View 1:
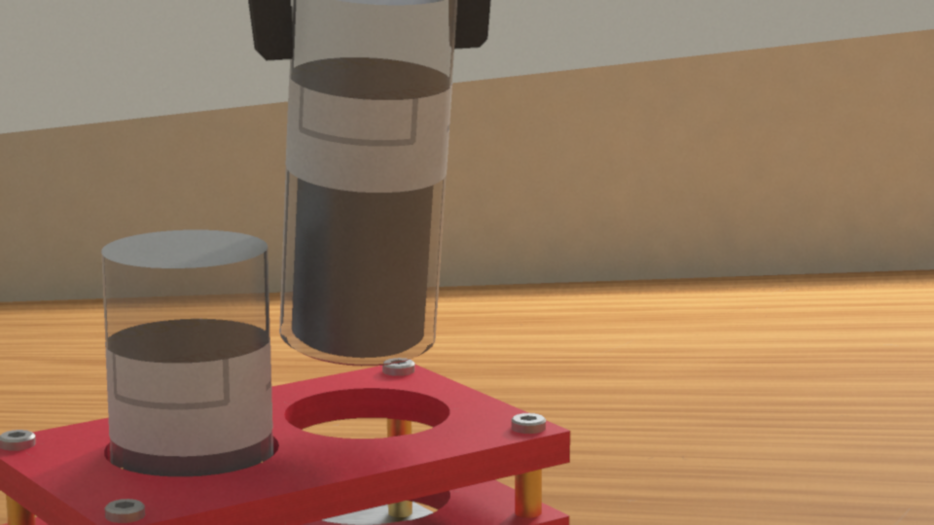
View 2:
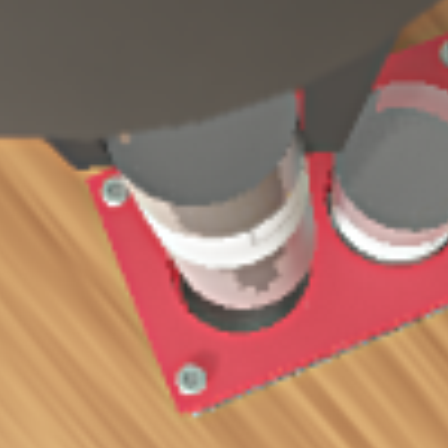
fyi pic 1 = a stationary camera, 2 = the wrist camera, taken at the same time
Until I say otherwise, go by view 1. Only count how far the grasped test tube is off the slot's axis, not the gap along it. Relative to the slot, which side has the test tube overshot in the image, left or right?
Left

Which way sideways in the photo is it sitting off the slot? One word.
left

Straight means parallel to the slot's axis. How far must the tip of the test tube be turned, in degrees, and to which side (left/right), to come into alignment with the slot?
4 degrees, right

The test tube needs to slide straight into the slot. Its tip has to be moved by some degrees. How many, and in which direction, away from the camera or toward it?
6 degrees, toward the camera.

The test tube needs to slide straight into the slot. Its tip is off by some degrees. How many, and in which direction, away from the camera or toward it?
6 degrees, away from the camera.

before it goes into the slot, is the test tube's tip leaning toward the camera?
no

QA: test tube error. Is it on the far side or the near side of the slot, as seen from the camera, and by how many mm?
Near side, 2.4 mm

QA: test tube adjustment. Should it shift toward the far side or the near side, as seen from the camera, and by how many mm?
Far side, 2.4 mm
